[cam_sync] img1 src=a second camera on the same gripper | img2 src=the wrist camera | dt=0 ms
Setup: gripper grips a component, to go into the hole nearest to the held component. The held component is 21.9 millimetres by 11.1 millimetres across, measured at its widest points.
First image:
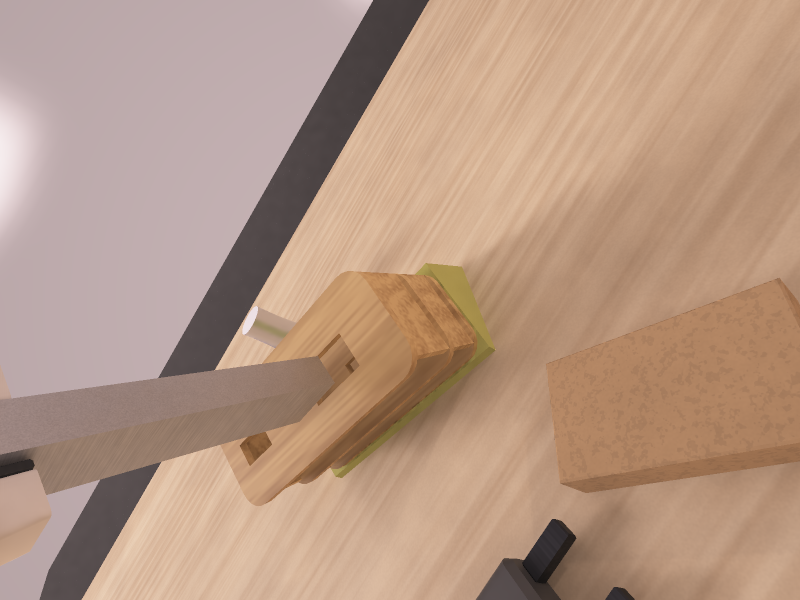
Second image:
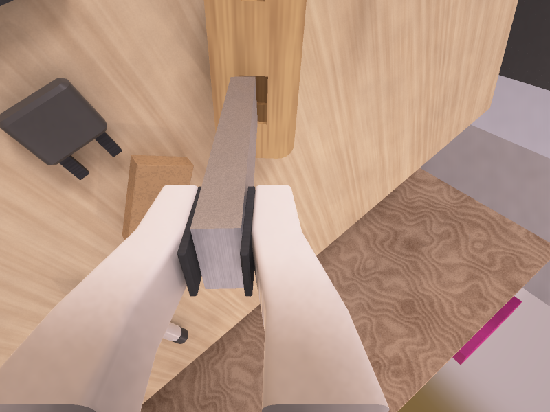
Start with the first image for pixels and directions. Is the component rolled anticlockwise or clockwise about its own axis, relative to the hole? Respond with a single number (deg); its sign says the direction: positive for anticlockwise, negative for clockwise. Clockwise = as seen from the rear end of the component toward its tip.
3
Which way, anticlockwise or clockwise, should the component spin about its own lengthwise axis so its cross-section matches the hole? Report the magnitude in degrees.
3° clockwise
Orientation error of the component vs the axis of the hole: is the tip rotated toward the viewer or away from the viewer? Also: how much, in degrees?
1° toward
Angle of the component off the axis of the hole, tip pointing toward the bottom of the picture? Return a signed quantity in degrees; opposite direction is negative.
1
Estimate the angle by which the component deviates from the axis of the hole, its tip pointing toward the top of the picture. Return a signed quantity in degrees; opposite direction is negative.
-1
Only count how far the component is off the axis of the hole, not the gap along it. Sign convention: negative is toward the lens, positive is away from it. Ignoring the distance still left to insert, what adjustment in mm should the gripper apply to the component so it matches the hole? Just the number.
-2.0
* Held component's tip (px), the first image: [308, 389]
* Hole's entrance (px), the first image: [328, 370]
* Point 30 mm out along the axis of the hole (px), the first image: [259, 384]
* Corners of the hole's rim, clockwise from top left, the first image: [339, 332], [359, 365], [318, 405], [300, 374]
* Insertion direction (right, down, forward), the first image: [0.54, -0.02, 0.84]
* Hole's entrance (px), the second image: [253, 101]
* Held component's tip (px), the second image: [244, 100]
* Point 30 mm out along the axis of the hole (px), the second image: [249, 128]
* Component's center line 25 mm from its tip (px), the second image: [241, 124]
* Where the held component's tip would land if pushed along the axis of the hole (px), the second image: [246, 93]
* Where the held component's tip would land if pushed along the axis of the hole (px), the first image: [327, 384]
